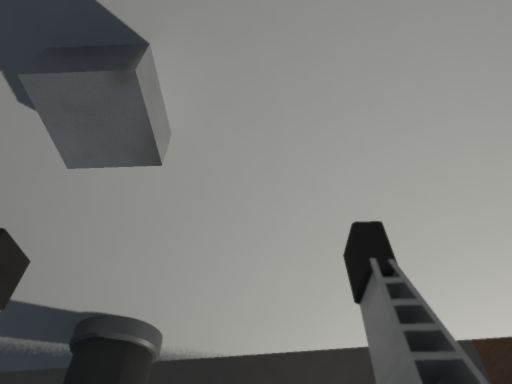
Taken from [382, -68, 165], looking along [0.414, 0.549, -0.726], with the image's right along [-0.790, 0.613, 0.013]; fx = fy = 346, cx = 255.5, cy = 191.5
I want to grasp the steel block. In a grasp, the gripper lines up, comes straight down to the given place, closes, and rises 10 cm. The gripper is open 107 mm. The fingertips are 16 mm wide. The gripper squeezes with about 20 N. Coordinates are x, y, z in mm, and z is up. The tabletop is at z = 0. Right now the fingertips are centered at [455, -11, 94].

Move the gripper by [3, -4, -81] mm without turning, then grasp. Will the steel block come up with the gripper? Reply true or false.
false
